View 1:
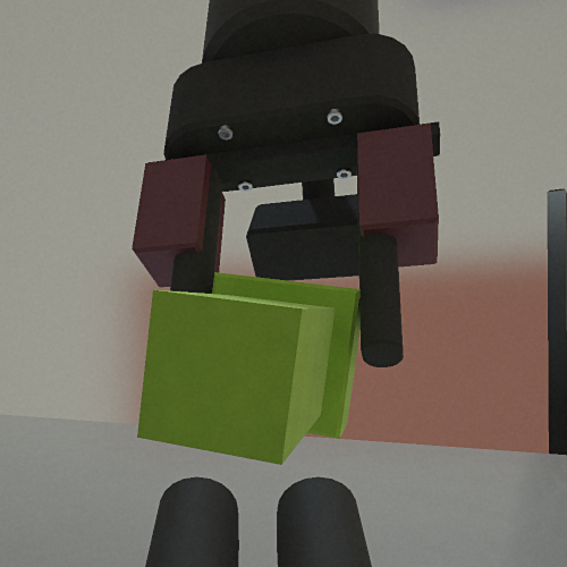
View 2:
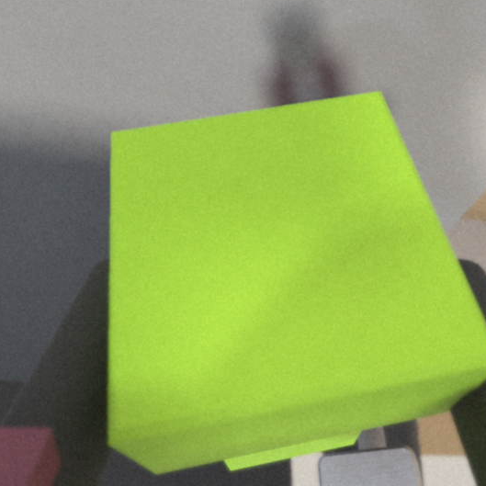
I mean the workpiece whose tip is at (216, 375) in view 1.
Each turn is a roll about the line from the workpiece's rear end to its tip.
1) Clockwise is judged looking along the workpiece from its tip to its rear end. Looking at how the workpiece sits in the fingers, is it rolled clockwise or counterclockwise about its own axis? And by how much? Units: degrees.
clockwise, 11.2°
